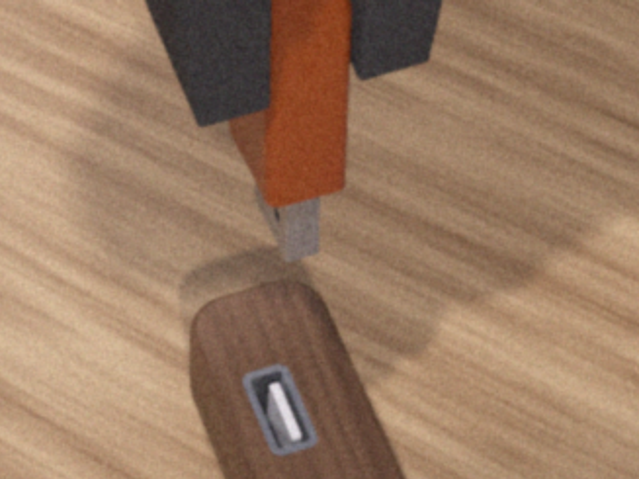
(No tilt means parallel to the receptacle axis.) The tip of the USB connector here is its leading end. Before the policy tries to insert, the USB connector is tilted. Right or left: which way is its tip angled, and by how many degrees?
Right, 3 degrees
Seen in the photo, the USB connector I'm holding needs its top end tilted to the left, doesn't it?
No
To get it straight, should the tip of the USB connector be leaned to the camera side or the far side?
Lean it 8° to the far side.
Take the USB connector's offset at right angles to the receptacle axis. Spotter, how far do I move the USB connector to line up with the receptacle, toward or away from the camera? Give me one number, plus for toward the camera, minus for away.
+2.5 mm
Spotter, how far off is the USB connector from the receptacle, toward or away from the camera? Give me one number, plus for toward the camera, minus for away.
-2.5 mm
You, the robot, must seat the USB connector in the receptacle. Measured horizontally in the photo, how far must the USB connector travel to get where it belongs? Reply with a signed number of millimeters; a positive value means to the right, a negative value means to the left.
+0.9 mm
